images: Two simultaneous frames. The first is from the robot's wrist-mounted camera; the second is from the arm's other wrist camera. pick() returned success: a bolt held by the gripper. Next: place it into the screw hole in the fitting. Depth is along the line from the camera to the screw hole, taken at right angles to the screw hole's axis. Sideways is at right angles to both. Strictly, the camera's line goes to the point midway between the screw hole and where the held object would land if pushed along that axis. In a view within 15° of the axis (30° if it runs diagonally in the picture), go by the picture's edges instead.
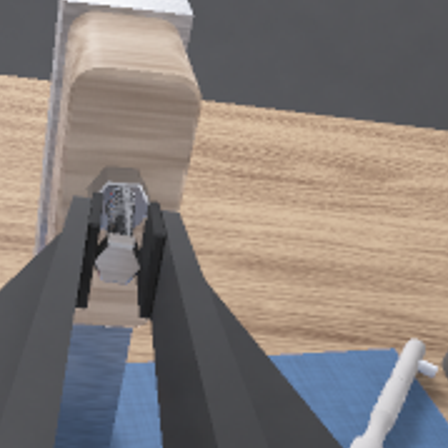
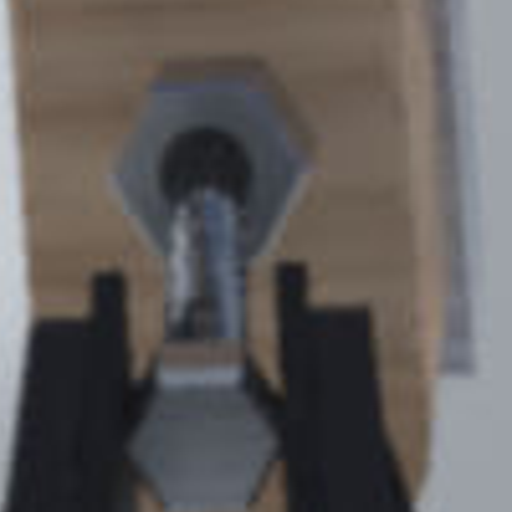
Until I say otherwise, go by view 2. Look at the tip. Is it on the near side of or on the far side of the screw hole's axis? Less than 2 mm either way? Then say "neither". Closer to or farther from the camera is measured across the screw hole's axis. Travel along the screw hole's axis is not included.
Far side
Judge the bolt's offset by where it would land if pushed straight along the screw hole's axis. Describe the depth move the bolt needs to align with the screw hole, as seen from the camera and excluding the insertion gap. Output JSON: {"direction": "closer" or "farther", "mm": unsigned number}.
{"direction": "closer", "mm": 2.7}
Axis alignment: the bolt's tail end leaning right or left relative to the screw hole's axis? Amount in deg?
9 degrees right
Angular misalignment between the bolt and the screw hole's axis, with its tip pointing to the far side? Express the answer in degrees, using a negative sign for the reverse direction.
-3
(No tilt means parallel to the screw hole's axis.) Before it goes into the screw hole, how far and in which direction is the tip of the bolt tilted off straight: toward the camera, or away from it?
3° toward the camera
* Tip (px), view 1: (122, 197)
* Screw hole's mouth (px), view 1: (120, 208)
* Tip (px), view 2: (208, 225)
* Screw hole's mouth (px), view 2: (206, 175)
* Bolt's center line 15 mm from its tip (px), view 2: (206, 336)
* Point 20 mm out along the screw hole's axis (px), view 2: (157, 284)
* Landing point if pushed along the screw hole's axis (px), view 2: (209, 222)
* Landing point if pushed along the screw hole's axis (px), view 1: (122, 195)
